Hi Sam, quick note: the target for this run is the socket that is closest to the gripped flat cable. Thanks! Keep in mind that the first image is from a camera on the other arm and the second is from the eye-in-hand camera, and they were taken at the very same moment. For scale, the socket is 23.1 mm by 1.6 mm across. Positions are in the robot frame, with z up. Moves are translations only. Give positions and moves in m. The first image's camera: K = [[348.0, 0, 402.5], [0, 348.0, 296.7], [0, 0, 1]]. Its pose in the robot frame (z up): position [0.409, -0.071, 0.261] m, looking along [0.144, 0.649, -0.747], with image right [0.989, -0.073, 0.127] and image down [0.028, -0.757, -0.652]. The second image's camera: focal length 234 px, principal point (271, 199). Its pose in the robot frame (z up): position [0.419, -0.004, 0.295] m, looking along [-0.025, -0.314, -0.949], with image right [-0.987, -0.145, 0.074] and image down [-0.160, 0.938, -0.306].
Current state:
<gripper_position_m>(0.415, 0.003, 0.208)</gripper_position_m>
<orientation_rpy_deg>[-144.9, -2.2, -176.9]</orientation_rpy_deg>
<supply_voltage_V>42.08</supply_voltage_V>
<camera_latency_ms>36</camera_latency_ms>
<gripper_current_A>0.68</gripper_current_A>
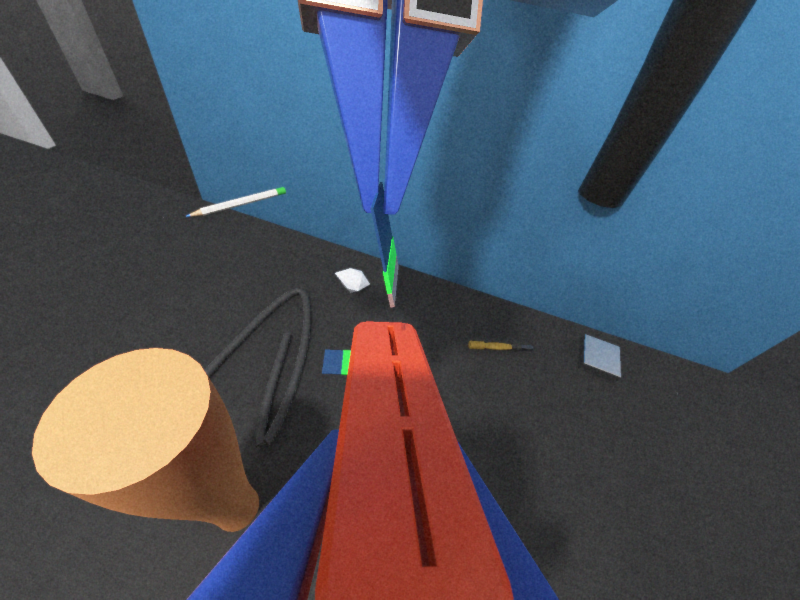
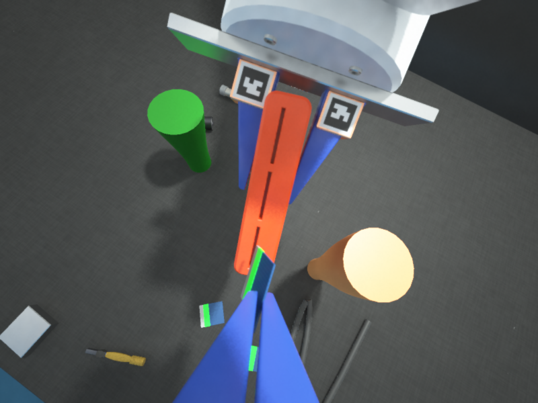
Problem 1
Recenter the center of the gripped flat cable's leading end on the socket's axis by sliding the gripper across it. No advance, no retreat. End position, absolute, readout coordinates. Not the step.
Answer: (0.415, 0.001, 0.209)
